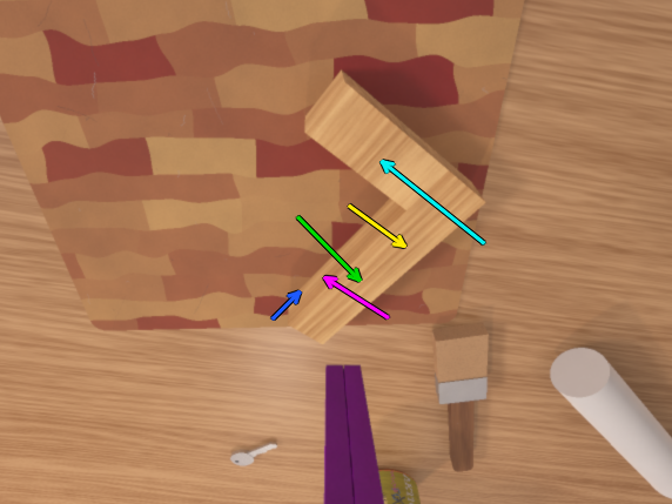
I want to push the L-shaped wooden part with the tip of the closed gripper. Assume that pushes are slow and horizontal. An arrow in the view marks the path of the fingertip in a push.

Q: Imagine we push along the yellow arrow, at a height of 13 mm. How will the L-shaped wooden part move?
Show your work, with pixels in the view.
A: The push goes from (349, 206) to (404, 245).
In the view, it goes mostly right.
The center of mass is at (374, 223).
The push's line passes through the center of mass.
Pushing right, through the center of mass, slides it with almost no turn.
Answer: It slides along with almost no turn.
